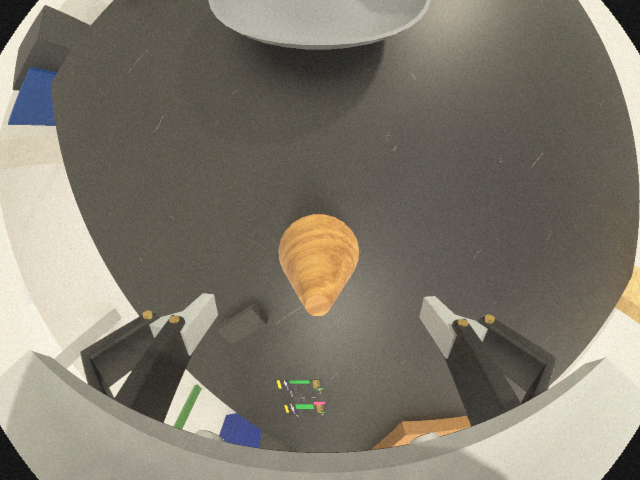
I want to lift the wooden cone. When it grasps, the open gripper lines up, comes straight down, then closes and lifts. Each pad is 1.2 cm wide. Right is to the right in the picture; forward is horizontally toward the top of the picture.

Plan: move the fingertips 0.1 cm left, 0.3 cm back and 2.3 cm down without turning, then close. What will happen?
It's held firmly, and lifts cleanly.
